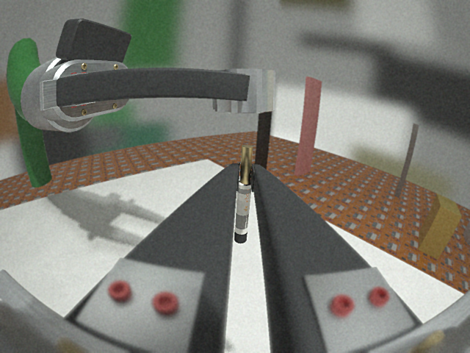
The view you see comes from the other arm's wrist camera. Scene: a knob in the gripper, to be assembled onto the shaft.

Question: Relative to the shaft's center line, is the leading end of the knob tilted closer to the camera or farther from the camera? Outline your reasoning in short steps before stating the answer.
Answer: If it were straight, the knob would be seen about 88° from end-on
It's seen about 82° from end-on
Its rear end leans 88 - 82 = 6° closer to the camera, so its leading end points farther from the camera
=> farther

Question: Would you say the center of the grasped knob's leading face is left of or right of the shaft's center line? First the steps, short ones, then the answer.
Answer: Leading end at (243, 108), shaft at (247, 146)
Gap along the axis ≈ 21.6 mm
Pushed straight on, it lands at (241, 146)
Its miss has a component of 5.7 px left
Scale that way ≈ 1.72 px/mm
Offset = 5.7 / 1.72 = 3.3 mm
=> left
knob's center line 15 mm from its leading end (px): (243, 82)
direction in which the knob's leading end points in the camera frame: [0.02, 0.89, 0.46]
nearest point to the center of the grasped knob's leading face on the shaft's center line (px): (249, 109)
